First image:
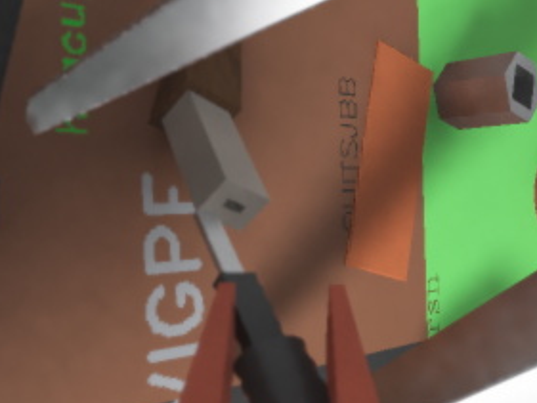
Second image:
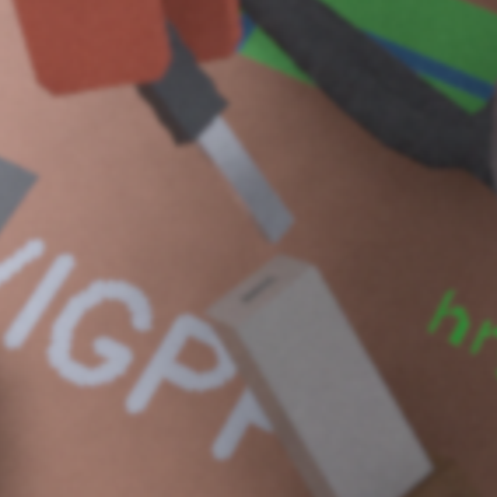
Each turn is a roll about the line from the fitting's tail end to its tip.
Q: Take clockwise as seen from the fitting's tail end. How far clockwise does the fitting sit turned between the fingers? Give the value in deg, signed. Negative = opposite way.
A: 27.2
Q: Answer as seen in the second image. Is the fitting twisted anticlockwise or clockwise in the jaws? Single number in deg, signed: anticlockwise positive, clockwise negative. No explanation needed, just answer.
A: -27.2
